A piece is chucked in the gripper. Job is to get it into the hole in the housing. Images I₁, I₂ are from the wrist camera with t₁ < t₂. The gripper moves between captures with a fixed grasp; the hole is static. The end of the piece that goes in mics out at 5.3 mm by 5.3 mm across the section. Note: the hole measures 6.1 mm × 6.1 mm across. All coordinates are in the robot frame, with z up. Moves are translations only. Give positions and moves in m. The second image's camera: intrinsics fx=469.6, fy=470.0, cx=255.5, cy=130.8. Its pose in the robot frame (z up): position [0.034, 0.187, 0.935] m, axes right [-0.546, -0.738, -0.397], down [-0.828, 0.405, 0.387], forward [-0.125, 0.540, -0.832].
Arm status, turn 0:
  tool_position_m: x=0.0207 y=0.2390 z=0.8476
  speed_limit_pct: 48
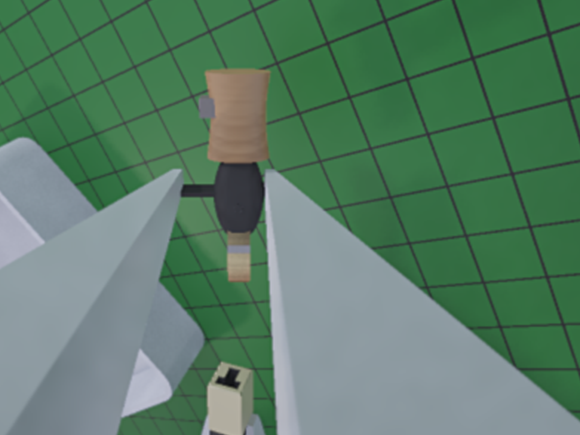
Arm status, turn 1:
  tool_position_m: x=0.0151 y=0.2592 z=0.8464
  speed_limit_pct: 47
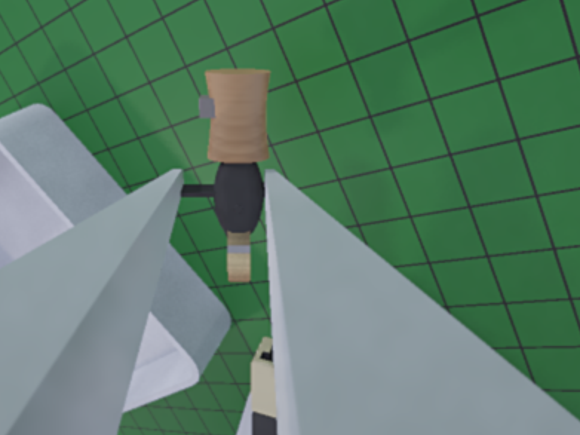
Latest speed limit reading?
47%

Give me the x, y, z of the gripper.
x=0.0151 y=0.2592 z=0.8464
